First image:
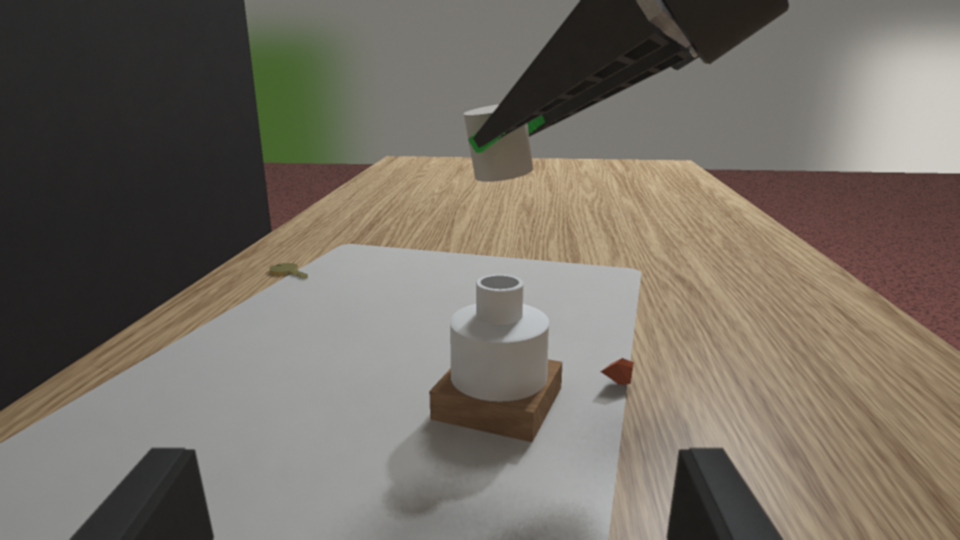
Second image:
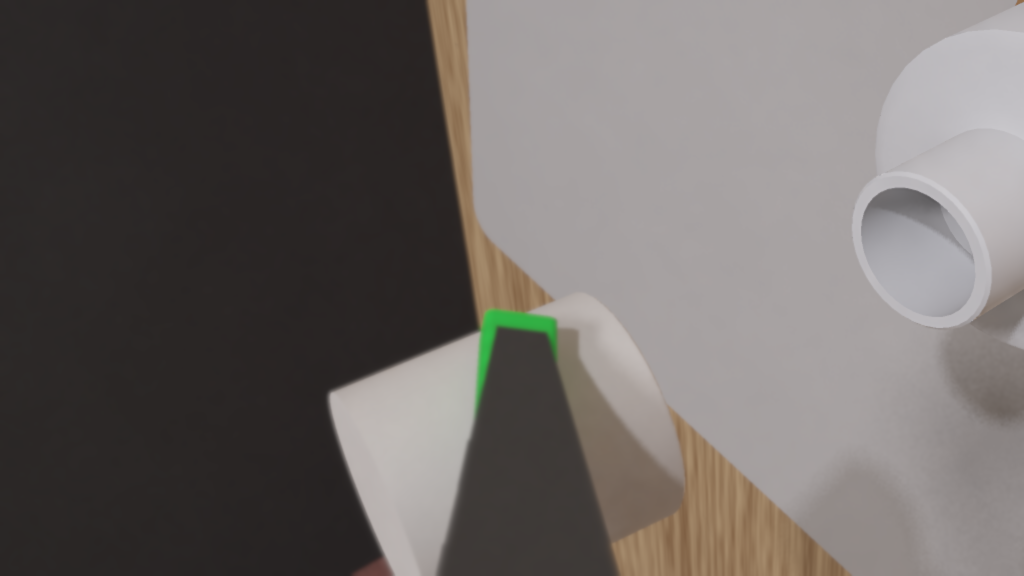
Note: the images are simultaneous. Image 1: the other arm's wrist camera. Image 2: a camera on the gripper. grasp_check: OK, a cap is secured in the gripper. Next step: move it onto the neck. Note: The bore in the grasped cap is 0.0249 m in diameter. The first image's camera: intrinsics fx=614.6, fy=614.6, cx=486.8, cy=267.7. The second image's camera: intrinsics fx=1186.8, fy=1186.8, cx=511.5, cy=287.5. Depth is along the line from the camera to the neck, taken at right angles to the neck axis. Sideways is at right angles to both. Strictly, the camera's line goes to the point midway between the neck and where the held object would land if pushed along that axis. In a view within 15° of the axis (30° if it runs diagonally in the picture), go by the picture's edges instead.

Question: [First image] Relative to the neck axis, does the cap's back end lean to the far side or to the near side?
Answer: Near side
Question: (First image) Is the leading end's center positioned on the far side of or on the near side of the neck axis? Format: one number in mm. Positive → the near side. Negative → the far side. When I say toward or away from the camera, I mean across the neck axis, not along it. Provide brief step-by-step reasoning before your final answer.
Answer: The first image: leading end at (504, 174), neck at (499, 282)
The second image: leading end at (621, 402), neck at (915, 253)
Let g be the gap along the axis, d the offset away from the first image's camera, and s the offset to the right in the first image
s ≈ 1.7 mm
In the first image it looks 52.5 mm out along the axis: 0.94 g + 0.35 d = 52.5
In the second image it looks 37.7 mm out along the axis: 0.74 g - 0.46 d - 0.49 s = 37.7
Solving: g = 54.4 mm, d = 3.8 mm
Answer: -3.8
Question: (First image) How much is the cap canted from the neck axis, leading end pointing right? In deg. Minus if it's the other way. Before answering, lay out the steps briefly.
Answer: Leading end at (504, 174)
30 mm back along its center line: (494, 111)
If it were straight, that would be at (504, 110)
The difference has a component of 10.5 px left
At about 2.13 px/mm, that's 10.5 / 2.13 = 4.9 mm
Its back end leans asin(4.9 / 30) = 9° that way, so its leading end points right
Answer: +9
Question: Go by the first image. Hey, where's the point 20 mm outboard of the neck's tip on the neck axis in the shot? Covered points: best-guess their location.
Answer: (500, 244)
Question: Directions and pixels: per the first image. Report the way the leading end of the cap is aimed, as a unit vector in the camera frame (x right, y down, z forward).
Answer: [0.16, 0.92, 0.35]
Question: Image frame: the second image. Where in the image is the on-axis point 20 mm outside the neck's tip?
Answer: (815, 309)
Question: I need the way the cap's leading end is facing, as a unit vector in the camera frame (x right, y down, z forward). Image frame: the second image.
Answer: [0.89, -0.36, 0.28]
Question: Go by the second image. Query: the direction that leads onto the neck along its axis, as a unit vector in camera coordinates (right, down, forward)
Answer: [0.82, -0.39, 0.42]
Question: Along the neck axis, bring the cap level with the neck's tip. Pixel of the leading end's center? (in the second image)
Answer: (926, 232)
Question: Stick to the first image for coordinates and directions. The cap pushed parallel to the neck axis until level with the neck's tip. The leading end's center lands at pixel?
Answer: (503, 279)
